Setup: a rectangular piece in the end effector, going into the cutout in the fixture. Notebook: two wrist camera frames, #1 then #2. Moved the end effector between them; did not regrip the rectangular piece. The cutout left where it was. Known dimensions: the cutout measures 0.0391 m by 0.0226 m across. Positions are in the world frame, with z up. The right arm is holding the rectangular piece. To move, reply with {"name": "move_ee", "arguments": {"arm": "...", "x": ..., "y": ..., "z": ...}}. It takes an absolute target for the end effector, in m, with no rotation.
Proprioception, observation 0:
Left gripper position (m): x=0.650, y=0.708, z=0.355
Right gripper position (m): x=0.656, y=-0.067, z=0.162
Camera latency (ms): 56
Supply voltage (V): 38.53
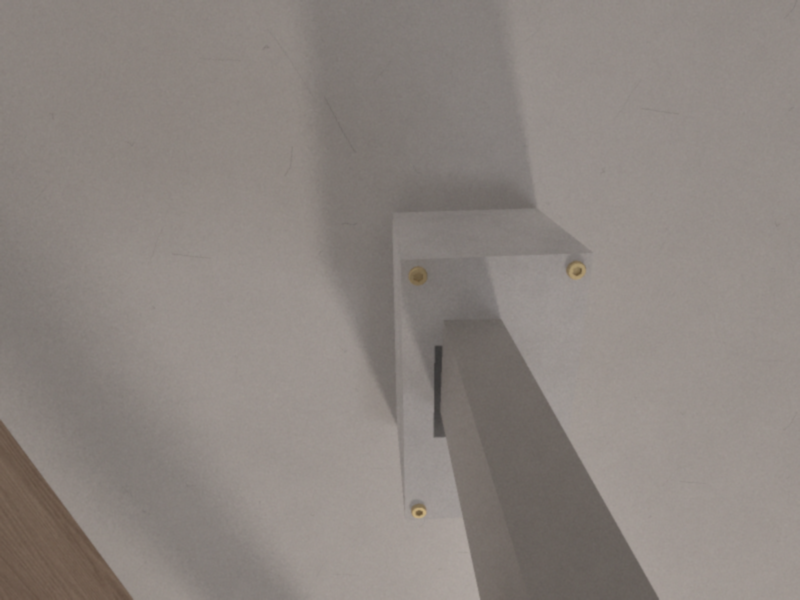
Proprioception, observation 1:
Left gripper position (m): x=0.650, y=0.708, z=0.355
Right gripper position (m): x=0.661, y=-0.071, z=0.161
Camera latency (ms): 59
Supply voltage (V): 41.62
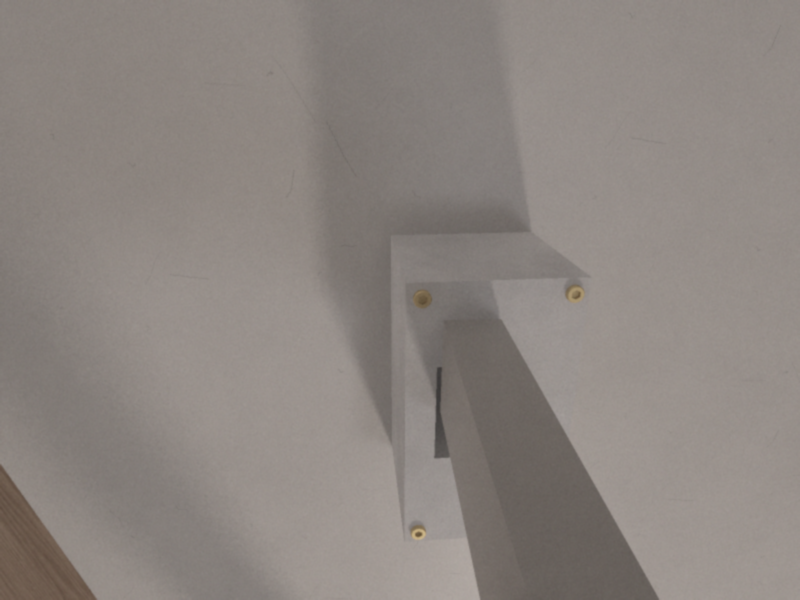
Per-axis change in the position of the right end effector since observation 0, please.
x=0.005, y=-0.004, z=-0.001
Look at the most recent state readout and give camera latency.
59 ms
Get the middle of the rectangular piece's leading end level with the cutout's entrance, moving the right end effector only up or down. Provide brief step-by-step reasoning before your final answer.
Now at x=0.661, y=-0.071, z=0.161
Move by x=0.000, y=0.000, z=-0.001
x: 0.661 + 0.000 = 0.661
y: -0.071 + 0.000 = -0.071
z: 0.161 - 0.001 = 0.160
=> {"name": "move_ee", "arguments": {"arm": "right", "x": 0.661, "y": -0.071, "z": 0.160}}
